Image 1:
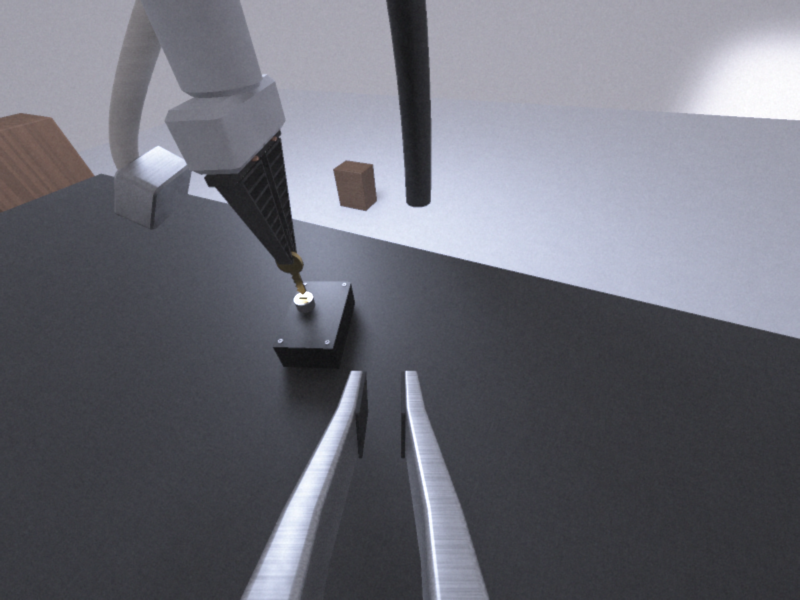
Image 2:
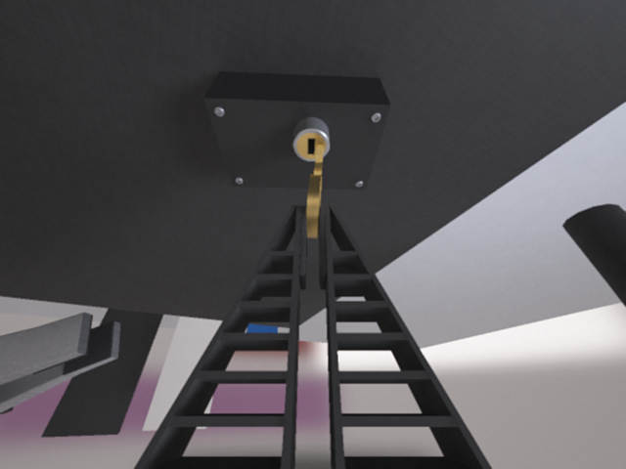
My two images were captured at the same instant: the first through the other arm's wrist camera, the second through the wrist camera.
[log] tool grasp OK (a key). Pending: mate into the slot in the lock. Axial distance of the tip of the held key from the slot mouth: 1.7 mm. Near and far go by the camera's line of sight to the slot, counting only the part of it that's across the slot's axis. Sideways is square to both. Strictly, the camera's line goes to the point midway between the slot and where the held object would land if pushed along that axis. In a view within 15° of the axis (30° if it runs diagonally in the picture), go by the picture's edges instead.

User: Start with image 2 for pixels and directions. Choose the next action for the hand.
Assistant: Swing the key's back end 4 degrees right, pivoting on its tip. Roll it 2 degrees clockwise, as seen from its back end. Move the key 4 mm left and 1 mm to the far side. Then guide it straight in.
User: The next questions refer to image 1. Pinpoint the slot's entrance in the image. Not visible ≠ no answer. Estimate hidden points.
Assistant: (303, 298)
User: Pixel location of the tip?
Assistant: (302, 293)
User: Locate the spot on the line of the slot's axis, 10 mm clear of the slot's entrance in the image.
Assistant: (300, 290)
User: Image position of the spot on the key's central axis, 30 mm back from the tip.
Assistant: (292, 269)
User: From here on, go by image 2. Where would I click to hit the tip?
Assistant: (320, 146)
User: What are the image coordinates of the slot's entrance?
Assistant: (311, 146)
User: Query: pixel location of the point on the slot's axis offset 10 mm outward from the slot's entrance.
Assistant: (311, 159)
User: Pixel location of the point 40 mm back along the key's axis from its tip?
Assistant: (314, 210)
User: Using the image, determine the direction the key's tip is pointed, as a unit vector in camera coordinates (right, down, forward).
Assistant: [0.08, -0.80, 0.59]
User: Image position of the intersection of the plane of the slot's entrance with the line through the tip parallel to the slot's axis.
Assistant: (320, 144)
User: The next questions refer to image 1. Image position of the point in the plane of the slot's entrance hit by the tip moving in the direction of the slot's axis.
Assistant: (303, 295)
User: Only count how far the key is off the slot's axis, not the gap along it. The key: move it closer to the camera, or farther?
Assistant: Closer
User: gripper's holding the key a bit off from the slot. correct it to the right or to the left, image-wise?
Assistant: to the left
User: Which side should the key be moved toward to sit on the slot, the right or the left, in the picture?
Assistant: left
